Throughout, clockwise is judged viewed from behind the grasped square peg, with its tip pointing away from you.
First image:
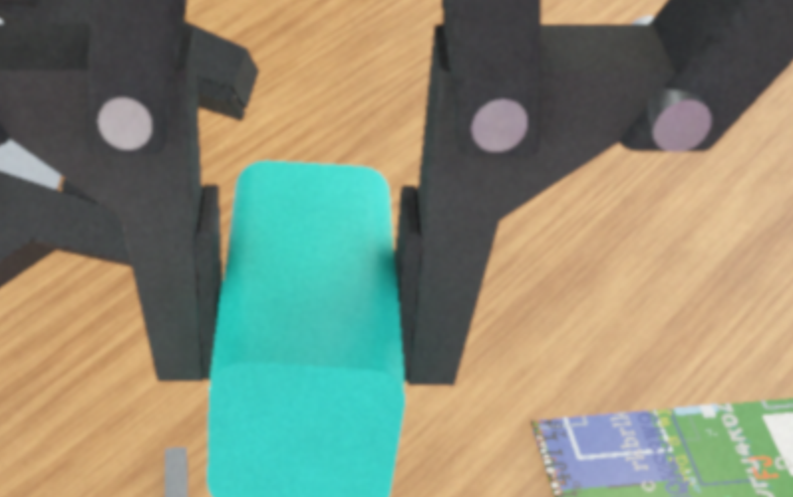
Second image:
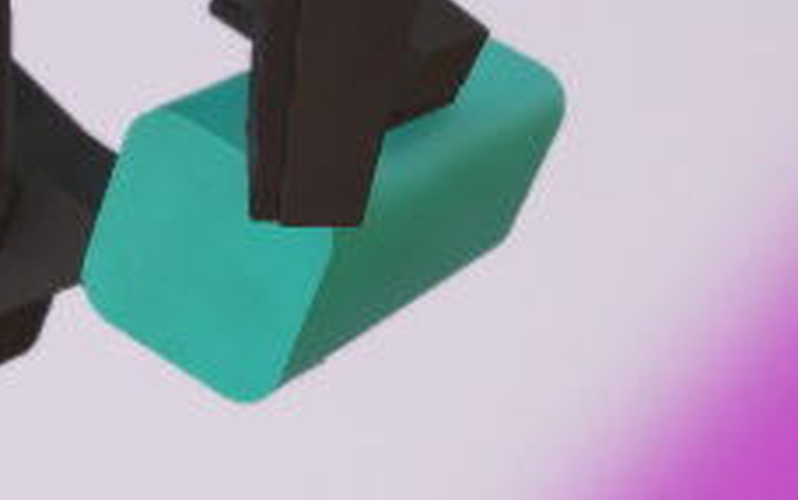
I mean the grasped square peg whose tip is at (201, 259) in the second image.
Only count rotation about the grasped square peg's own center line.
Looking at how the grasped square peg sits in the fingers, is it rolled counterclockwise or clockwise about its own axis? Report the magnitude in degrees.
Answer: clockwise, 3.1 deg

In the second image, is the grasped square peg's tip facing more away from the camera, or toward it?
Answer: toward

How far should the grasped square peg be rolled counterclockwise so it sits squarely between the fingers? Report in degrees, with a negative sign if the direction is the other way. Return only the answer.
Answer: 3.1
